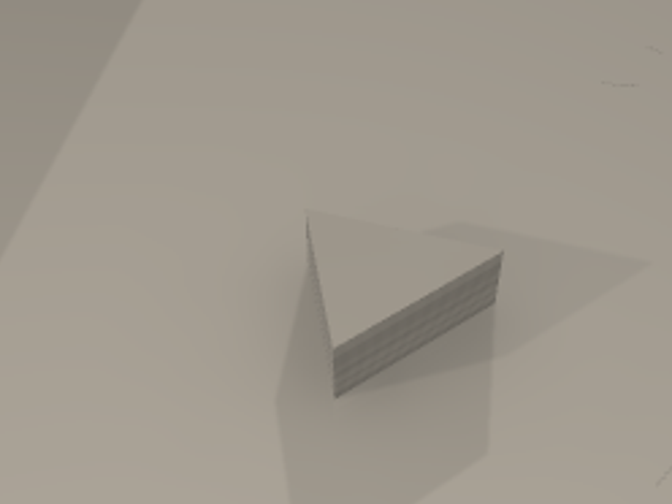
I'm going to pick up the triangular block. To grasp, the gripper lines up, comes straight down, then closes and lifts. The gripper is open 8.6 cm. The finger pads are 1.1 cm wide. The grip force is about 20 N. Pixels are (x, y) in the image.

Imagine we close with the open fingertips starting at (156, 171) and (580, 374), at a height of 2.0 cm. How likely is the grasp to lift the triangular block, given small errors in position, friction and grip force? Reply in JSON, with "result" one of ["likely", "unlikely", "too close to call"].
{"result": "unlikely"}
